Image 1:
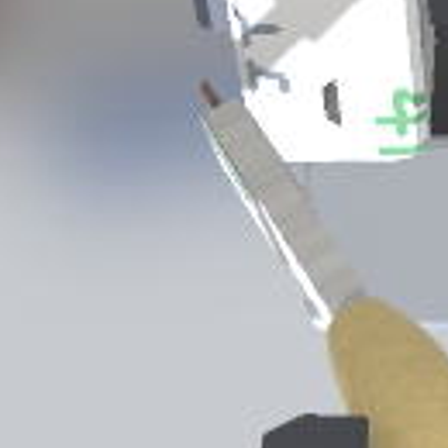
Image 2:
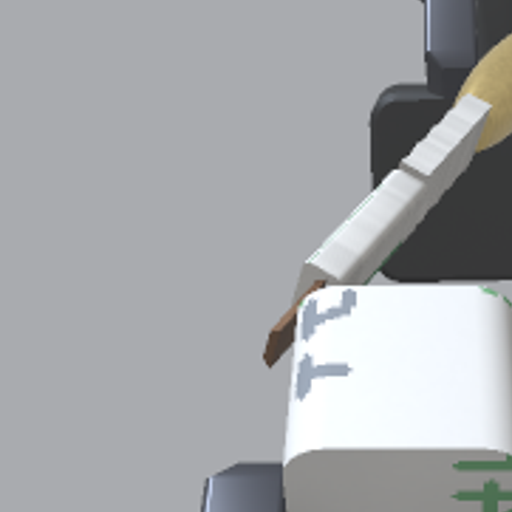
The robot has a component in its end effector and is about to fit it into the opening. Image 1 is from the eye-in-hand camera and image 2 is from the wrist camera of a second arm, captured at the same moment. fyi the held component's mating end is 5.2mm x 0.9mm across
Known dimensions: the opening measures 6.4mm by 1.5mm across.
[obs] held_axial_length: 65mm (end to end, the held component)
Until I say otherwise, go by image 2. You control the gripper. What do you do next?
Swing the component's tail end 27 degrees left and 10 degrees closer to the camera, pivoting on its tip. Twist it 14 degrees clockwise, as seen from its tail end. Move the component 11 mm right and 2 mm closer to the camera. Then guide it straight in.
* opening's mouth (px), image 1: (331, 103)
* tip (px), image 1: (210, 100)
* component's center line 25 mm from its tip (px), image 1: (291, 223)
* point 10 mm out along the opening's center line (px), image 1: (320, 173)
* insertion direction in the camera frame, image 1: [0.00, -0.57, 0.82]
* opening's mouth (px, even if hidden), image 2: (404, 343)
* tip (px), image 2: (270, 347)
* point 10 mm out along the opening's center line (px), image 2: (405, 255)
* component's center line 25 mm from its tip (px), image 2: (401, 202)
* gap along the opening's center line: 1 mm
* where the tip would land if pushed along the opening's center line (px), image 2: (270, 352)
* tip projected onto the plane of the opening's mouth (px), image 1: (211, 96)
